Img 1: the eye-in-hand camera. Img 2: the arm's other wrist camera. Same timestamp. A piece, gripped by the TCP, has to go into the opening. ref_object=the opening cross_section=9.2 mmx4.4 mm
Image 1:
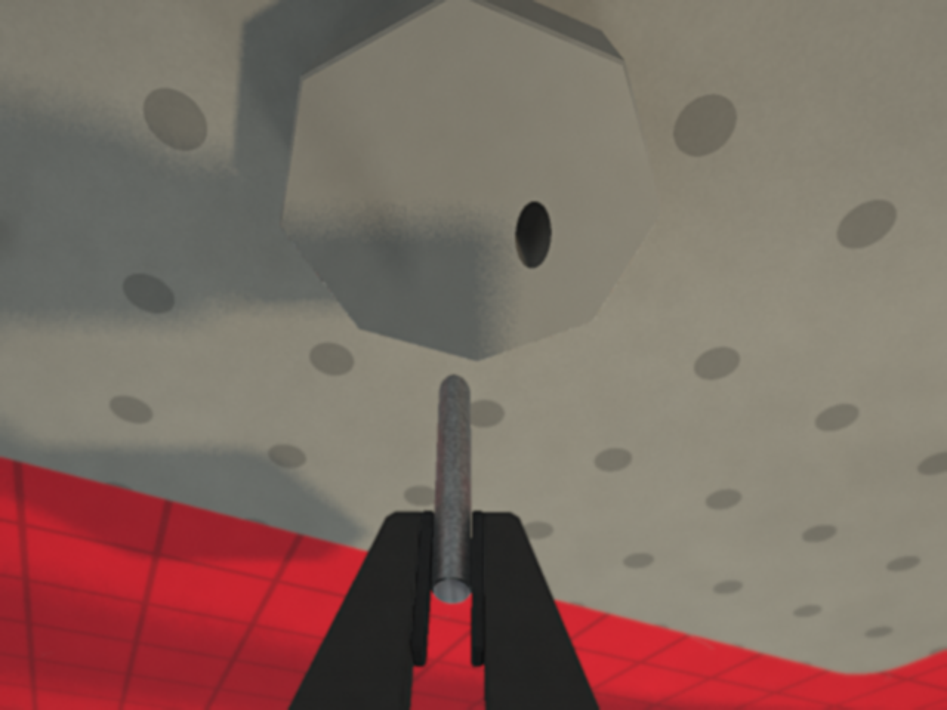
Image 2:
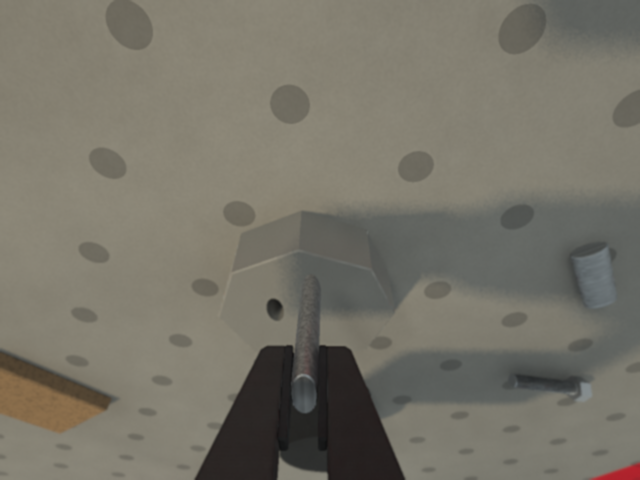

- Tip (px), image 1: (454, 393)
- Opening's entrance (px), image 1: (533, 236)
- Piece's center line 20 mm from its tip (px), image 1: (452, 546)
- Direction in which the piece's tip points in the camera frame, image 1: [-0.01, -0.78, 0.62]
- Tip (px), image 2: (311, 291)
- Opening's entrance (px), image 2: (275, 310)
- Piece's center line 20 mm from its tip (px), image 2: (305, 369)
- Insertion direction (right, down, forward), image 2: [0.01, -0.66, 0.75]
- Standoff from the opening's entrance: 9.2 mm
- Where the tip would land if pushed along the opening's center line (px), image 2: (312, 260)
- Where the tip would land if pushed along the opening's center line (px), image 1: (456, 348)
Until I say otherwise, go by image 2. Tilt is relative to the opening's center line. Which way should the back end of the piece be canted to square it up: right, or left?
It should be canted right.
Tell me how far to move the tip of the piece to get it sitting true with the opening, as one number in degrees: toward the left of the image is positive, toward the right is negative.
2°
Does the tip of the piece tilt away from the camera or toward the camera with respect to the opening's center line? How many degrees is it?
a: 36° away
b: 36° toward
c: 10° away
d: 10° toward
c
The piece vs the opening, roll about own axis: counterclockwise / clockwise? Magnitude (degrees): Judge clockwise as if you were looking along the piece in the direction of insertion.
Clockwise, 3°
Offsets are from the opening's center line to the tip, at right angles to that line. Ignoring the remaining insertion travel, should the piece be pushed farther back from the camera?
Yes.
